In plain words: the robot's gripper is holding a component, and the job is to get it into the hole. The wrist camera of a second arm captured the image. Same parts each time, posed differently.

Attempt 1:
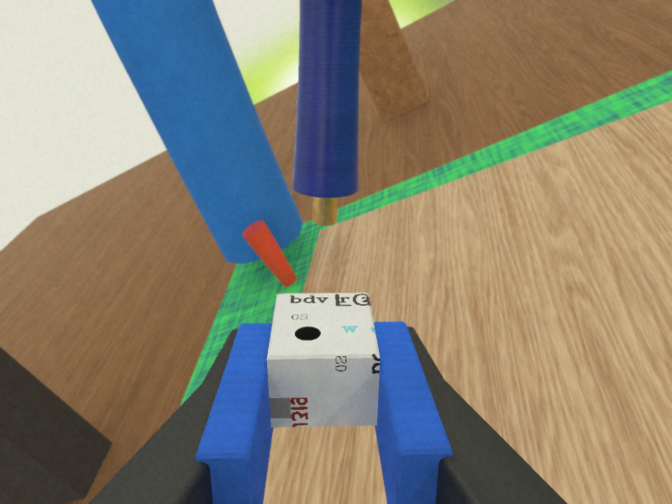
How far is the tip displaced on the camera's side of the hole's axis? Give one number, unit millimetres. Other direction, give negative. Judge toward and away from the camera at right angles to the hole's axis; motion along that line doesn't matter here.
-0.7
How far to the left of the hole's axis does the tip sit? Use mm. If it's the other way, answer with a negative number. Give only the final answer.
-3.5
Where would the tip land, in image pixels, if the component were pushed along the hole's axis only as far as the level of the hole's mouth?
(325, 331)

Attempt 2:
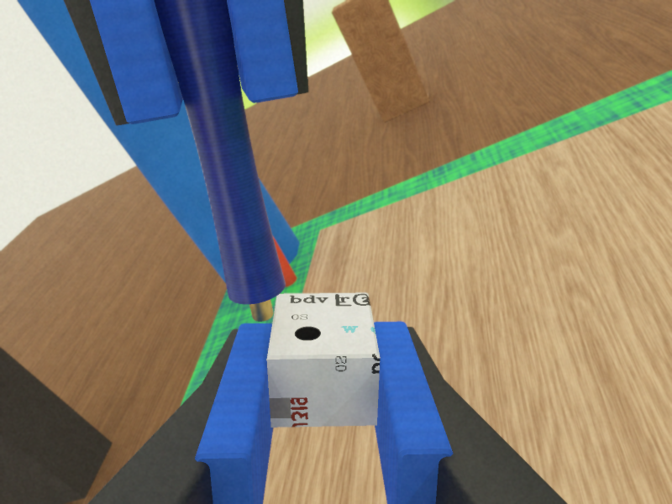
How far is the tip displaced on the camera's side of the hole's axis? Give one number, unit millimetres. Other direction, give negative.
-6.9
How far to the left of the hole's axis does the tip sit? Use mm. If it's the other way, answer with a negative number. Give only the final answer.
+8.8
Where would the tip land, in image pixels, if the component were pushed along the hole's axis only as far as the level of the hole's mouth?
(263, 317)

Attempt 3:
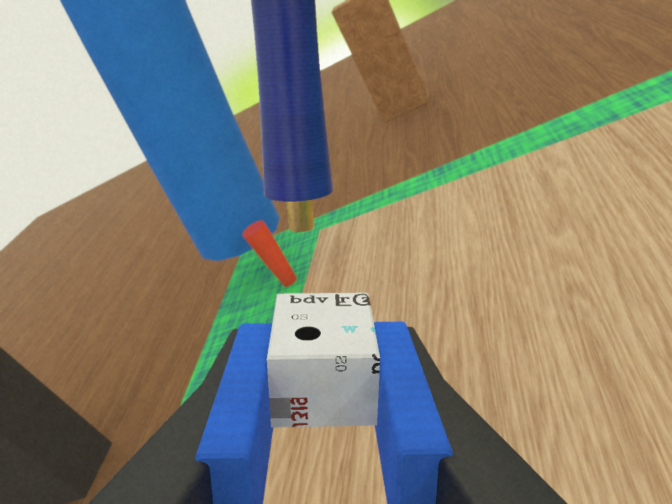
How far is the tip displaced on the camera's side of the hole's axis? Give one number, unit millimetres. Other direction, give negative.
+3.2
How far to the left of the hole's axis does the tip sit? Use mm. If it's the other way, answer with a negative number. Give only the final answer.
+0.7
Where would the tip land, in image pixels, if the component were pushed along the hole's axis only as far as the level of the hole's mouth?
(304, 342)

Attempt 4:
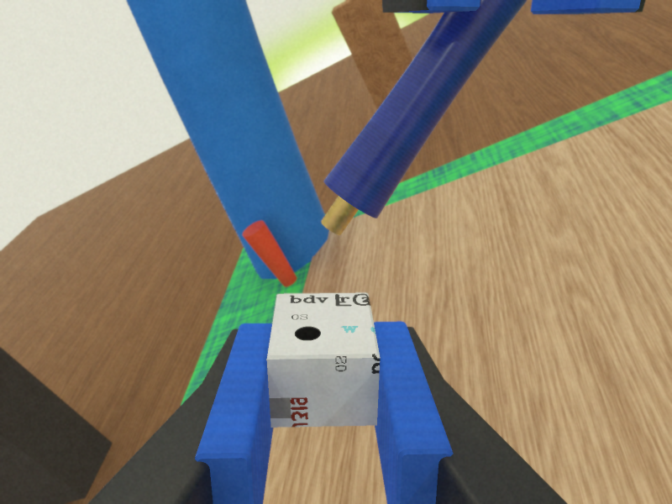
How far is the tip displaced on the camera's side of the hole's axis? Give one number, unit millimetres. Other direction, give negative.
-0.8
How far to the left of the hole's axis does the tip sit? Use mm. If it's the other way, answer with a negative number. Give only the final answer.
-4.6
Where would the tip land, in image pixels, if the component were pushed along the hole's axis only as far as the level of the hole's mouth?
(330, 330)

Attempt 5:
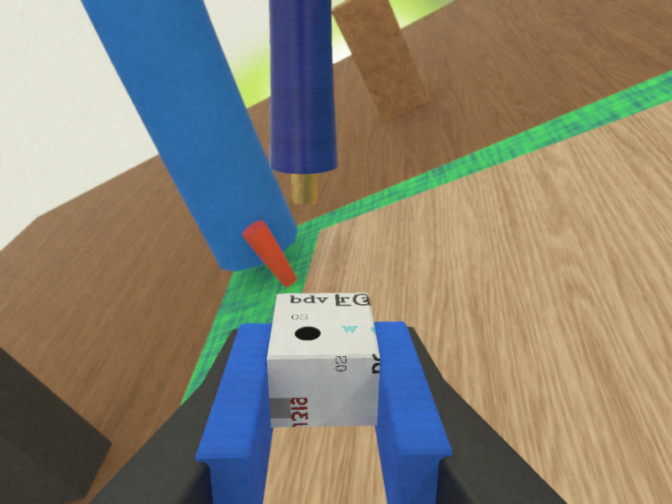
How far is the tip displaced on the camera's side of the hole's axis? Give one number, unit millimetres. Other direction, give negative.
0.0
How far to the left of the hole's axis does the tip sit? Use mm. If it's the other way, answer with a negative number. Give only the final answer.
0.0
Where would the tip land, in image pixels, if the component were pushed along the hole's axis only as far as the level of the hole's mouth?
(307, 333)

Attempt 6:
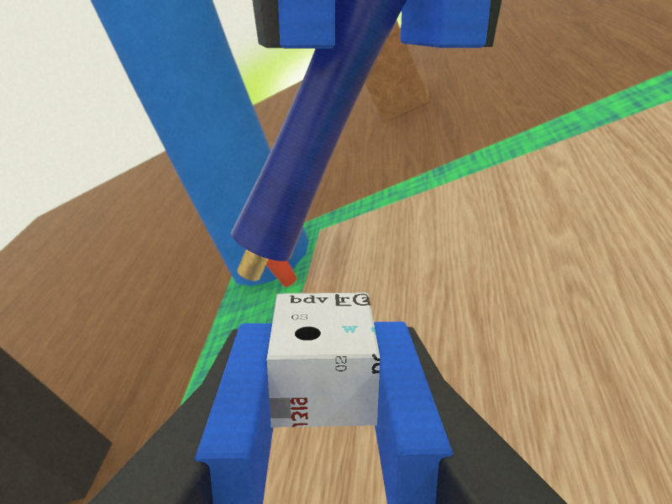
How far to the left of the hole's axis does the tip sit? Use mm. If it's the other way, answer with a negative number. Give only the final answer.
+10.7
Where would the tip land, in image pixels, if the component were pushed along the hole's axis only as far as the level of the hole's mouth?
(252, 335)

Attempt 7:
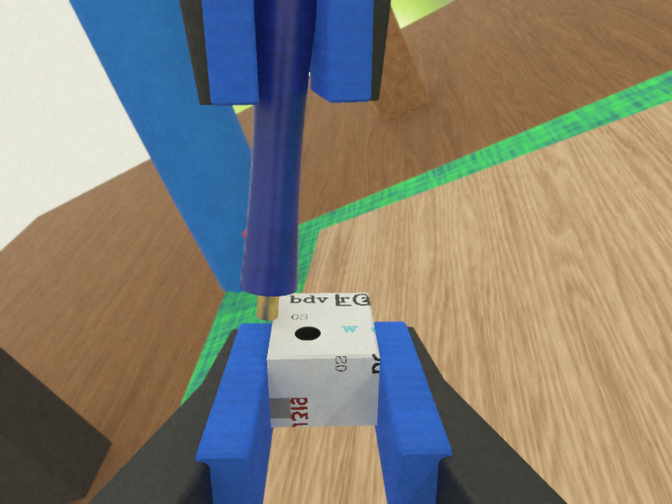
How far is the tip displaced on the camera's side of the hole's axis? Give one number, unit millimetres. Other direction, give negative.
-6.3
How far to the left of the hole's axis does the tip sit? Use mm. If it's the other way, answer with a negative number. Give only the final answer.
+8.0
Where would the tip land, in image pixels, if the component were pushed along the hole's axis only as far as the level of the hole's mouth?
(267, 318)

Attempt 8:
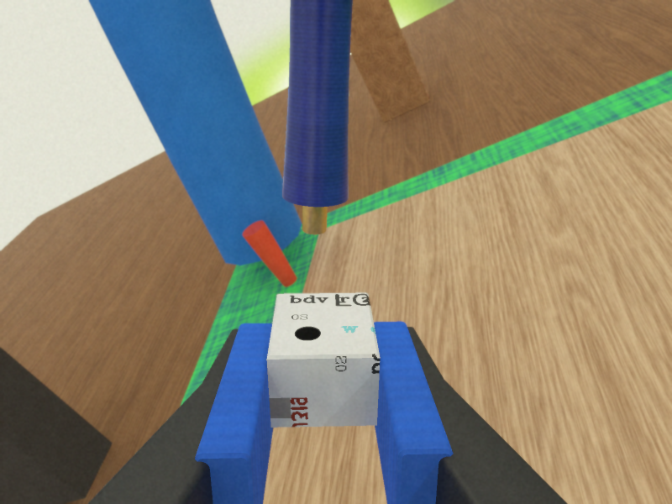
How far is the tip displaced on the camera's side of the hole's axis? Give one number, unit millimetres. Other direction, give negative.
-0.4
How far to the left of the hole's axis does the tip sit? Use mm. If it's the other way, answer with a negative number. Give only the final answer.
-1.6
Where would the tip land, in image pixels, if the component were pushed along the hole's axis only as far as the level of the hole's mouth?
(315, 332)
